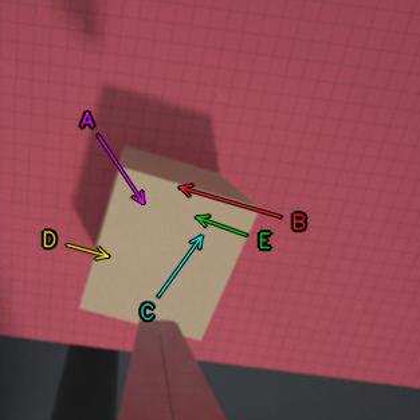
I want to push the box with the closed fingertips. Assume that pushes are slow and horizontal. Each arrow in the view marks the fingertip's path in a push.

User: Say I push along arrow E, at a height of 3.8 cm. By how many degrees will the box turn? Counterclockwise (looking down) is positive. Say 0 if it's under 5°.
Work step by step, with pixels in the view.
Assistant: The push goes from (246, 235) to (197, 217).
In the view, it goes mostly left.
The center of mass is at (158, 232). Projected to the push's height, it's at (157, 228).
The push's line passes above the center of mass.
Pushing left, above the center of mass, turns it counterclockwise.
Answer: 16
